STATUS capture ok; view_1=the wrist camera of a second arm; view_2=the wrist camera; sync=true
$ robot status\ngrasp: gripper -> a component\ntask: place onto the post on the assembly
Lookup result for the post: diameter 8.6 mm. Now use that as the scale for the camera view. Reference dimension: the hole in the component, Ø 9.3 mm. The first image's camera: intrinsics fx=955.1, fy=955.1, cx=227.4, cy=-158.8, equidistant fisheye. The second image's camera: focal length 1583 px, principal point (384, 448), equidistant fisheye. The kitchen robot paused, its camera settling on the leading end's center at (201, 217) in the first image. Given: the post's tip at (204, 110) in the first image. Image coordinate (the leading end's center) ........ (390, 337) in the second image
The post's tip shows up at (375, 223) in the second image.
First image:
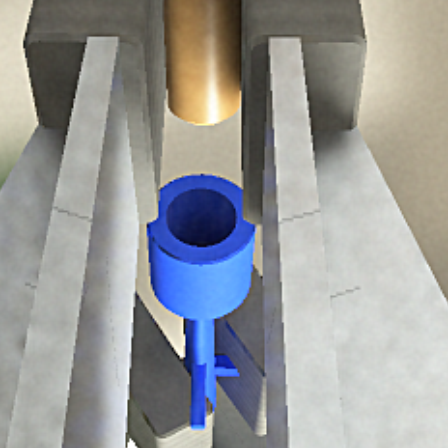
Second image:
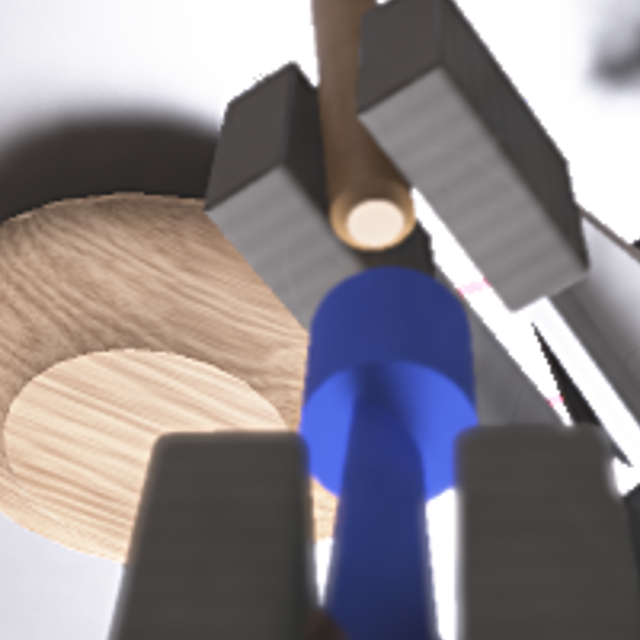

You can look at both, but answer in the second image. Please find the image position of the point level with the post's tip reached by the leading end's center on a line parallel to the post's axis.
(372, 210)
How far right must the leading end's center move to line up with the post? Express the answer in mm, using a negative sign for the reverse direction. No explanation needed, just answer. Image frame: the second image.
0.1
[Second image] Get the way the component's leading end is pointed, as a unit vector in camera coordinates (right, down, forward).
[0.01, -0.55, 0.84]
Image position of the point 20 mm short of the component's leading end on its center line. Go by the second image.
(388, 463)
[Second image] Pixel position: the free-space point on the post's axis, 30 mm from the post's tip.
(405, 435)
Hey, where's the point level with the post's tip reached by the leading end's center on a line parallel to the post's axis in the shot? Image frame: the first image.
(198, 102)
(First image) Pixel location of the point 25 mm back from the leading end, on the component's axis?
(200, 303)
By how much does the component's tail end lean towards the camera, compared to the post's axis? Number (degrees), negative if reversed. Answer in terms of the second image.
12
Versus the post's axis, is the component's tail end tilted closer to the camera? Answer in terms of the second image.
yes
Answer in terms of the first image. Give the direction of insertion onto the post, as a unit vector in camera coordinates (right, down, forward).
[0.00, -0.92, -0.38]
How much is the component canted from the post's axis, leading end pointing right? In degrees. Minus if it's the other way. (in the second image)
4
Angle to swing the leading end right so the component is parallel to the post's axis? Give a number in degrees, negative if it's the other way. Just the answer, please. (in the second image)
-4
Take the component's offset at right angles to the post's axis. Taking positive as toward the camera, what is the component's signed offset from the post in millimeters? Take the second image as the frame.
+1.7 mm
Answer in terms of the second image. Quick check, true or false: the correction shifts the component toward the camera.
False
